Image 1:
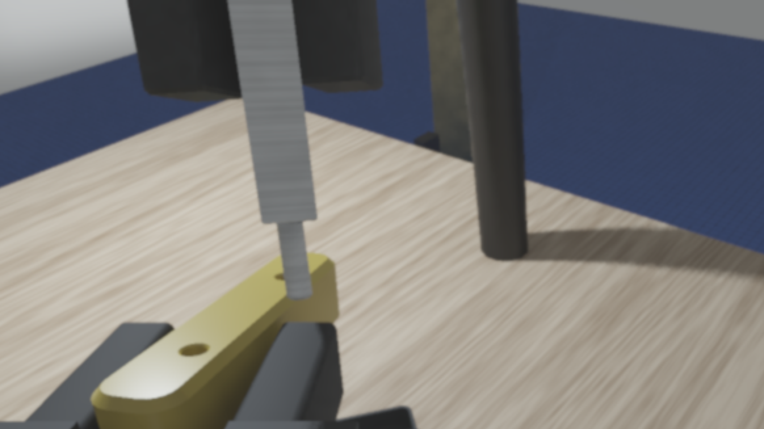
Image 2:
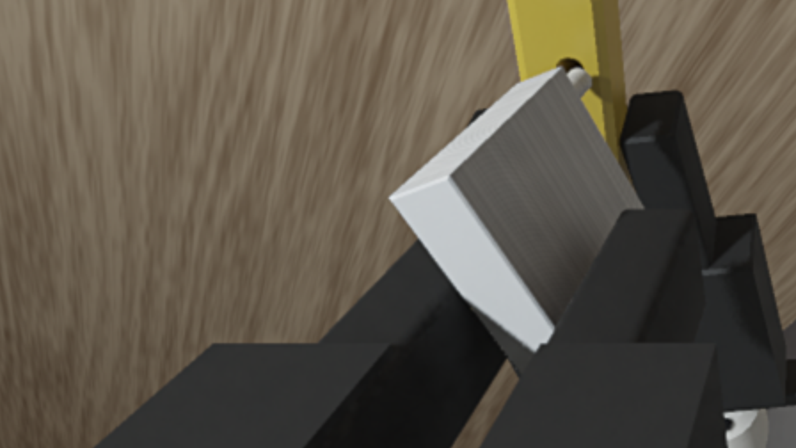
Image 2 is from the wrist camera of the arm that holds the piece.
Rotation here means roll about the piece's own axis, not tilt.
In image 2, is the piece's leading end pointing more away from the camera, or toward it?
away
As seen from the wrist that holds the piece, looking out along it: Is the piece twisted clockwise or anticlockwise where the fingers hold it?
anticlockwise
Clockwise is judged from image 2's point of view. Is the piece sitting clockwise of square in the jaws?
no
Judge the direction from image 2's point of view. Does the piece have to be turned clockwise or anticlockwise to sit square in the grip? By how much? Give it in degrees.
21° clockwise
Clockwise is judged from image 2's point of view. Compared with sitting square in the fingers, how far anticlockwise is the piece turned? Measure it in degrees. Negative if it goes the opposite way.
21
